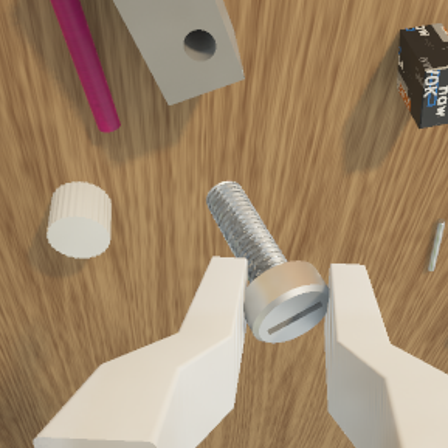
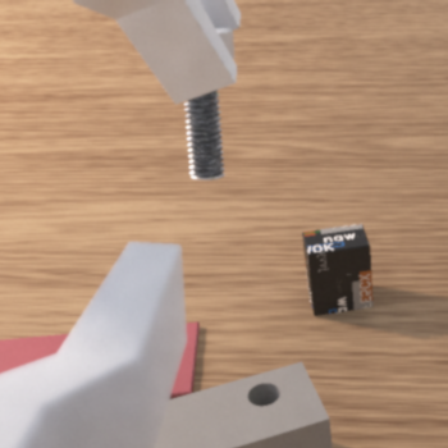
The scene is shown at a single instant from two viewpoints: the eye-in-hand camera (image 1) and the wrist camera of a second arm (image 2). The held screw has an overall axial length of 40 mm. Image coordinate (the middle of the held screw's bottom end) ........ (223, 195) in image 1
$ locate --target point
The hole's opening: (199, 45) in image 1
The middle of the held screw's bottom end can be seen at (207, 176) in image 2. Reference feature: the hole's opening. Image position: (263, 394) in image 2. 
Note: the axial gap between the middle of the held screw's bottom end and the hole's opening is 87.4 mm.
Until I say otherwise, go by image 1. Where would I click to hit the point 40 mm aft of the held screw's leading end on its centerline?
(294, 316)
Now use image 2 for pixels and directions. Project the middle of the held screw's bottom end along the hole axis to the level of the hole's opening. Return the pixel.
(248, 394)
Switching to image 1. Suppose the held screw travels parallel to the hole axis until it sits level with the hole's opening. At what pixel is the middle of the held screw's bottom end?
(199, 29)
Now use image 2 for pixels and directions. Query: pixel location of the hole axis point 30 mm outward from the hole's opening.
(253, 329)
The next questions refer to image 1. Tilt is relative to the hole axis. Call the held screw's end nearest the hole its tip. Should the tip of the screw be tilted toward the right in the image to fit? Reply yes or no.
yes
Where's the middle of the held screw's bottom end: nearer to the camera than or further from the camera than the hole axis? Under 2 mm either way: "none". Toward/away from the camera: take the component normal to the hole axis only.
Nearer
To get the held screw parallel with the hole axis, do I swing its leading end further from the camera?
Yes
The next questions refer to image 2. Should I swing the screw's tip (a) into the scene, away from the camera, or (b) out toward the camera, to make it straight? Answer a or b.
a
